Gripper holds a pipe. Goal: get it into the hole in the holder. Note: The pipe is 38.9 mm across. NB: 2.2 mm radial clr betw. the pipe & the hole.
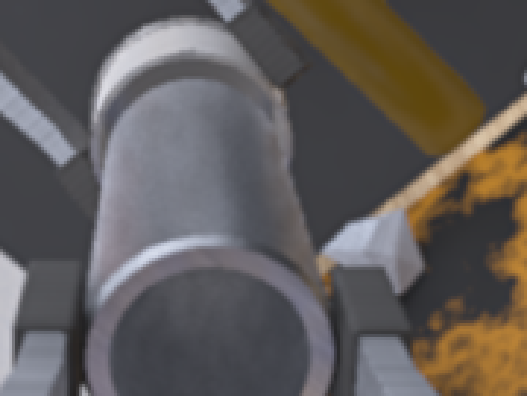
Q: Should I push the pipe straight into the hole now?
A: Yes. It's lined up and straight, so guide it straight in.

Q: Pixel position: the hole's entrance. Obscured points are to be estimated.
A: [191, 148]

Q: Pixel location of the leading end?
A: [193, 163]

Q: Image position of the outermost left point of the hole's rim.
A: [98, 155]

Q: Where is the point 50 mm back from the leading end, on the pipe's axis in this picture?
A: [202, 263]

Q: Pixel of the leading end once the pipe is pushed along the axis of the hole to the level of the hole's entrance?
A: [192, 147]

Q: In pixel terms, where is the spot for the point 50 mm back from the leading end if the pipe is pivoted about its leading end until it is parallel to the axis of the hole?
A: [202, 263]
